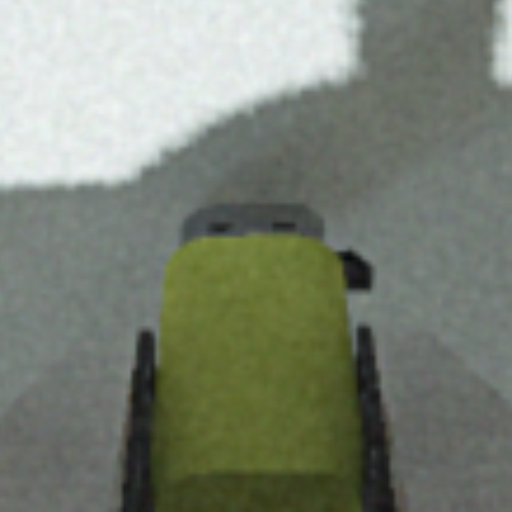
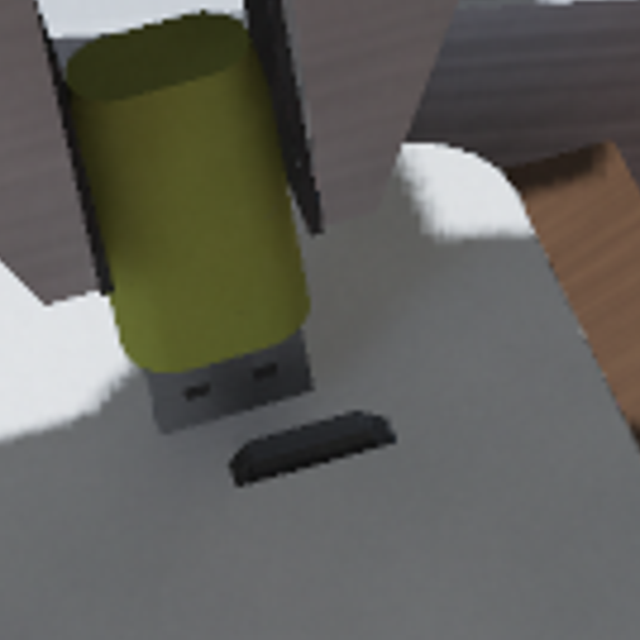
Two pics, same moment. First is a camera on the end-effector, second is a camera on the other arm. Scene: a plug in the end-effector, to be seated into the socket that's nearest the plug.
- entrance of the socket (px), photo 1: (302, 272)
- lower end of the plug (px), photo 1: (252, 222)
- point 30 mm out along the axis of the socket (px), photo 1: (322, 476)
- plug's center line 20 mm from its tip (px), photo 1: (255, 347)
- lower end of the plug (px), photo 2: (232, 398)
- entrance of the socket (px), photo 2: (309, 445)
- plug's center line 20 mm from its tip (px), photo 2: (196, 233)
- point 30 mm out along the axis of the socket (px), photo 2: (264, 190)
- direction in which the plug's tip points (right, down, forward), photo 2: [0.08, 0.68, 0.73]
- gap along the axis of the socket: 1.2 mm
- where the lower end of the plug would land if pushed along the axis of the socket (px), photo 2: (234, 408)
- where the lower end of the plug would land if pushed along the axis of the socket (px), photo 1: (252, 215)

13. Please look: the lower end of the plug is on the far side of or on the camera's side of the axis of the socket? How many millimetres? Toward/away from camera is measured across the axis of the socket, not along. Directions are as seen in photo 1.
7.3 mm to the camera's side

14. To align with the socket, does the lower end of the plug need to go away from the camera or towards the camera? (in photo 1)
away

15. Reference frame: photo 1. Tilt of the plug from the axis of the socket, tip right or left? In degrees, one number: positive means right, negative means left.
0.8

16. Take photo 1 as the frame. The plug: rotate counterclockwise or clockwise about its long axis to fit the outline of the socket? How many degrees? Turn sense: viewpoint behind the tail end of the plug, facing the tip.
0.3 degrees clockwise

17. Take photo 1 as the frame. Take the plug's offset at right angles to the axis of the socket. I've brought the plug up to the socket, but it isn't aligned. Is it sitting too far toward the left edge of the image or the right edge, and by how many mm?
The left edge, 4.7 mm

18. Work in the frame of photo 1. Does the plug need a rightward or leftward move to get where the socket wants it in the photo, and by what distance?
Rightward, 4.7 mm

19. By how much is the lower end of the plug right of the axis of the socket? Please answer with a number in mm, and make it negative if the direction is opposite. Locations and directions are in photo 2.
-6.0

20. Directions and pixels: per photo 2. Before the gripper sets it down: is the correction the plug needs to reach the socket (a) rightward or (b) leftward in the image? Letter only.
a
